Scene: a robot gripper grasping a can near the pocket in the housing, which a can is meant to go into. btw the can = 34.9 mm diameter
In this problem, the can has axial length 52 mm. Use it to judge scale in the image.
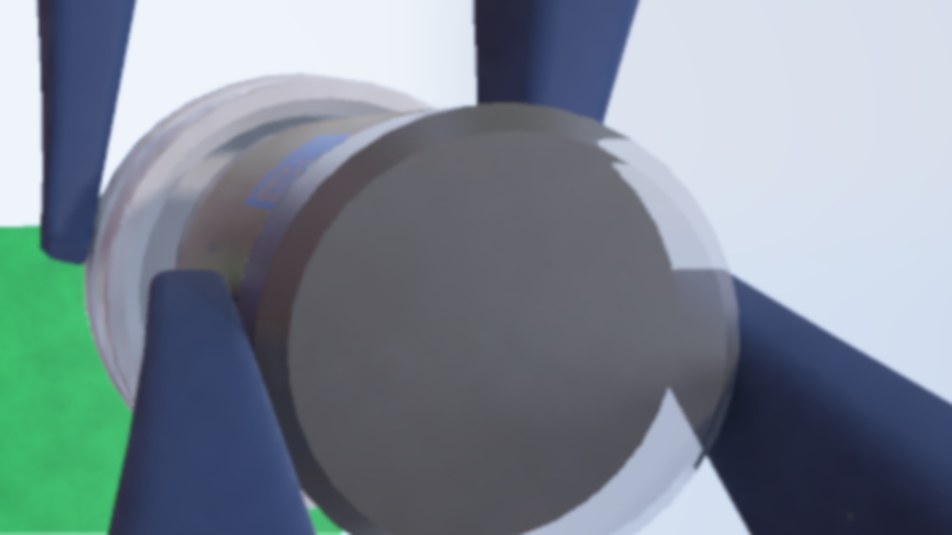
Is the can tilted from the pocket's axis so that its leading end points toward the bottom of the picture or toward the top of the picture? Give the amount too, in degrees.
0°
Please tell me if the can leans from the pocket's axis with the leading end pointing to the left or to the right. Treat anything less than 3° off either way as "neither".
neither
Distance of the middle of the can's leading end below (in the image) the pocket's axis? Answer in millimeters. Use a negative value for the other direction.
-2.8
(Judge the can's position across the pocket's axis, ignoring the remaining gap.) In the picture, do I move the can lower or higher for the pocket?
Move it lower in the picture.
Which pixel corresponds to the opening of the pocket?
(321, 296)
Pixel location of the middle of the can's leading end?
(328, 278)
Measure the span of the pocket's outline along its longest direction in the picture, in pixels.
365
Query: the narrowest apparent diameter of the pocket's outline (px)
355
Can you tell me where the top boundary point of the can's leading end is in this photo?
(330, 139)
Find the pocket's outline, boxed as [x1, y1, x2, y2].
[141, 114, 502, 473]
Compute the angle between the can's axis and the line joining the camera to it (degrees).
15
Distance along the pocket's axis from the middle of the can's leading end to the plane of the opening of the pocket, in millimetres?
Unclear from nearly end-on: roughly 0 to 10 mm. A side view would settle it.
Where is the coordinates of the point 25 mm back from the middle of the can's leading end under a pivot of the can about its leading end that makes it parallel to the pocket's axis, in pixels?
(391, 304)
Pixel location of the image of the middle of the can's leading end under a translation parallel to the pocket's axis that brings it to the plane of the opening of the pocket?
(313, 272)
